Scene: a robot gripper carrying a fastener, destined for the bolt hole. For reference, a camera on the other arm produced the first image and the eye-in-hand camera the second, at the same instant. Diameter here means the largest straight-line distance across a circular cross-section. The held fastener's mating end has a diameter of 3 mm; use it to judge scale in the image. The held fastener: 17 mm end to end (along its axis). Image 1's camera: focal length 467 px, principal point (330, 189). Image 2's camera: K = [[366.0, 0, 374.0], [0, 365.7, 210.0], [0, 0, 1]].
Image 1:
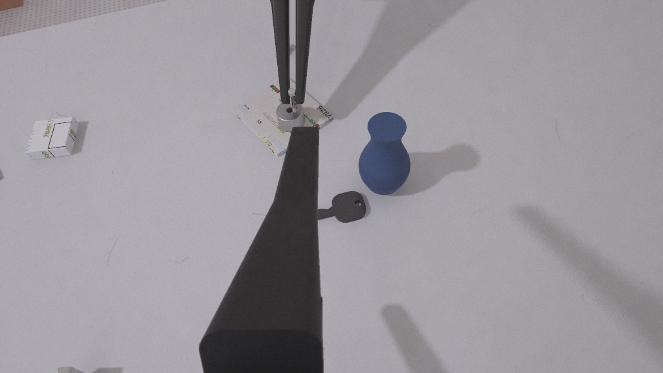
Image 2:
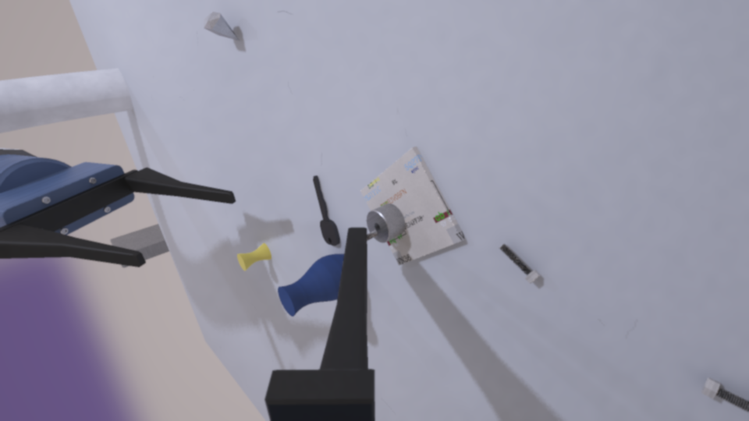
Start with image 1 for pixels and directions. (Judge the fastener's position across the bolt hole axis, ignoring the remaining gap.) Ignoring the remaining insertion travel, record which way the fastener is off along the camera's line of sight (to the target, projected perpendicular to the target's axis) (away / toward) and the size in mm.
Toward, 2 mm

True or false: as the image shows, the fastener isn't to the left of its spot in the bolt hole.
True
